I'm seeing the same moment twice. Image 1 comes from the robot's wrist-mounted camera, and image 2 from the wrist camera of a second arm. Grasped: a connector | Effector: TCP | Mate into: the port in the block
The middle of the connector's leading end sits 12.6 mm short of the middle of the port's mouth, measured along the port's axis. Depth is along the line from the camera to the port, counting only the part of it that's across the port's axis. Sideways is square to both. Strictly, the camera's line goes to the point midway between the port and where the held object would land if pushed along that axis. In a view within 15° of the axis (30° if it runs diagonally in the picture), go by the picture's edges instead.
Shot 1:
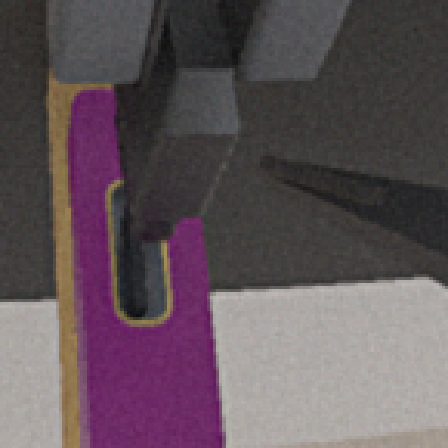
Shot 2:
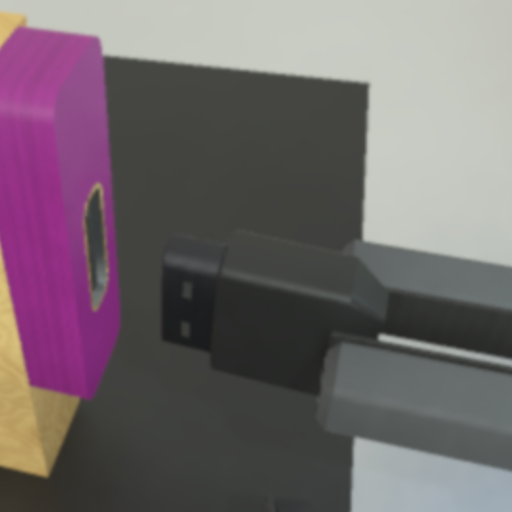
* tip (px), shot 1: (143, 172)
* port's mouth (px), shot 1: (138, 249)
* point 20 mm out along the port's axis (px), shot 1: (158, 188)
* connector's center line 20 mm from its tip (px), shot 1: (168, 94)
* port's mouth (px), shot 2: (96, 249)
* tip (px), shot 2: (167, 289)
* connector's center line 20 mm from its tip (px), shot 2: (277, 315)
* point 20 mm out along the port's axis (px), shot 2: (208, 270)
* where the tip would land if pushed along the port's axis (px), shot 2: (99, 276)
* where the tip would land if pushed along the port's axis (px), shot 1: (132, 211)

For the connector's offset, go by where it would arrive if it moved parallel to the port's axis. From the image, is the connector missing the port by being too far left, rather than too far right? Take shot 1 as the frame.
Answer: Yes

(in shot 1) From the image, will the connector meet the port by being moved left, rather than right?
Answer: No

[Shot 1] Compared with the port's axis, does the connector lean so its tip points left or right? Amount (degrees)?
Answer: 1° left

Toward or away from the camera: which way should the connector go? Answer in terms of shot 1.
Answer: Toward the camera

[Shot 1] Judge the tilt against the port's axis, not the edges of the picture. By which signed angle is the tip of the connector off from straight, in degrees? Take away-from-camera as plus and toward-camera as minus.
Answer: -2°

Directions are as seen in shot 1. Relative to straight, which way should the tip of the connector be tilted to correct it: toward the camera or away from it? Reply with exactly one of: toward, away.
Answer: away

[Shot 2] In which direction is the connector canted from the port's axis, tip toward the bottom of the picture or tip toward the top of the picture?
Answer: up

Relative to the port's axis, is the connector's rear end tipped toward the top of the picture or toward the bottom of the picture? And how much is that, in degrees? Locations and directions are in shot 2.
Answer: 2° down
